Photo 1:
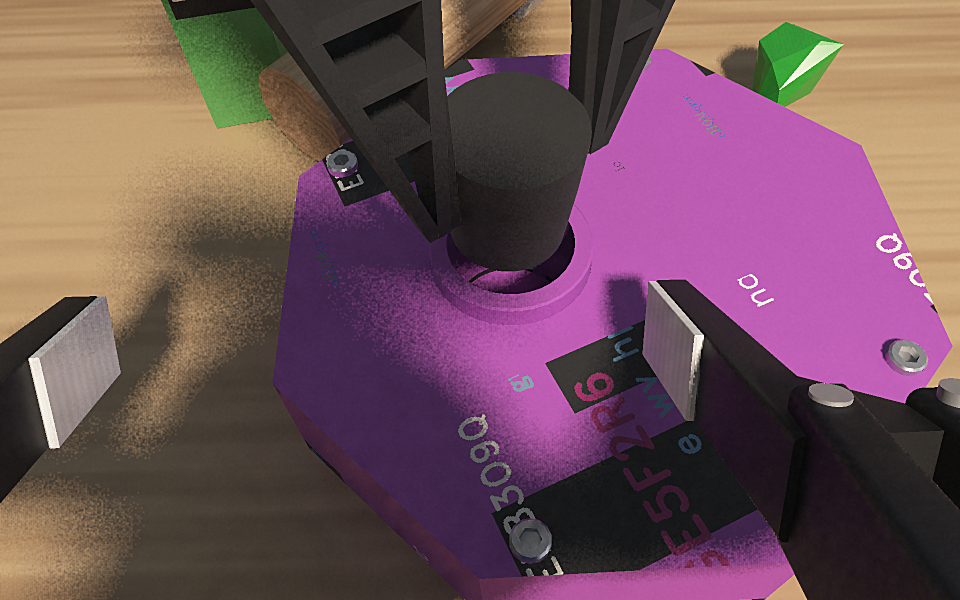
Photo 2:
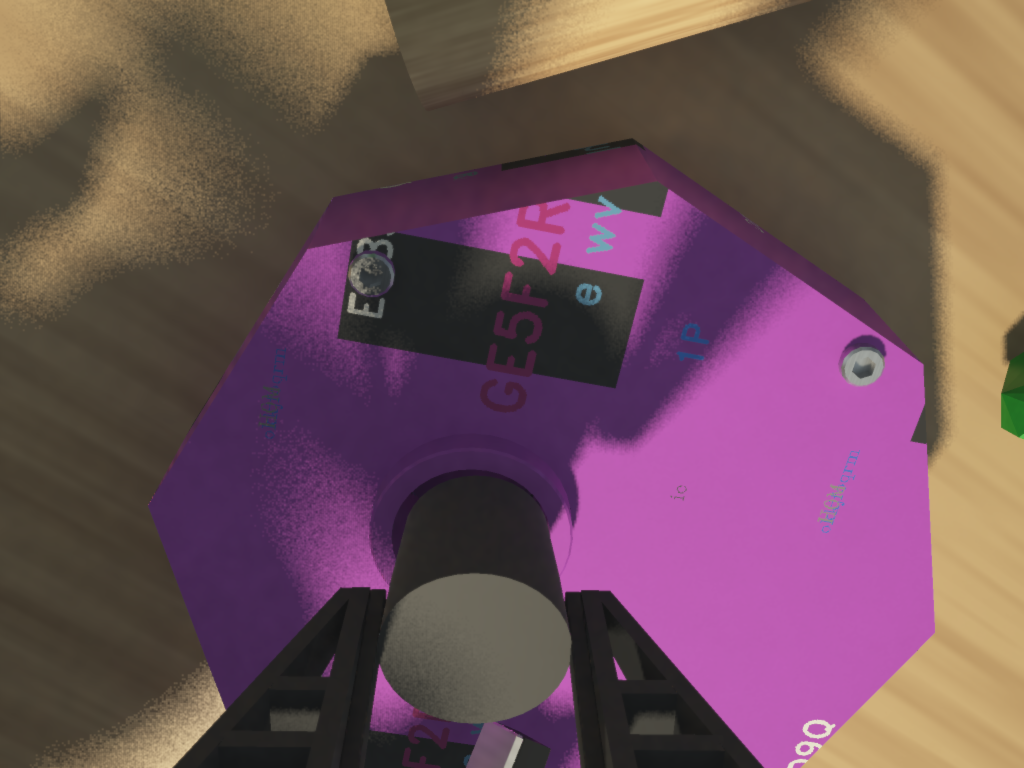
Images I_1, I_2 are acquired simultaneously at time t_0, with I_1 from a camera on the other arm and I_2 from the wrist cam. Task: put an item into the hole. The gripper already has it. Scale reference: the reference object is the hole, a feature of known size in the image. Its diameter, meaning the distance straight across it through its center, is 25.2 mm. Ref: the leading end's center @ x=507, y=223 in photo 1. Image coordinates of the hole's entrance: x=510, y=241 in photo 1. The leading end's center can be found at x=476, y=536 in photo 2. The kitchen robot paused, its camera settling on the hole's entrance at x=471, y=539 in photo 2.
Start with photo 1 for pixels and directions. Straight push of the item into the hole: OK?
Not yet. Tilt the item's back end 2° left and 3° away from the camera, pivoting on its leading end. Move the item 1 mm right and 2 mm toward the camera. Then push it straight in.
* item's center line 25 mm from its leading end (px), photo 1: x=512, y=133
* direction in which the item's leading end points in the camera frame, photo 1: [-0.01, 0.52, 0.86]
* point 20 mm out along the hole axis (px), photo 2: x=469, y=614
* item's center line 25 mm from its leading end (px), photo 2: x=474, y=644
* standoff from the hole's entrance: 3 mm
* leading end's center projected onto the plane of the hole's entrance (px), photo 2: x=476, y=527
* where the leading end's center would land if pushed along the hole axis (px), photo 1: x=507, y=232
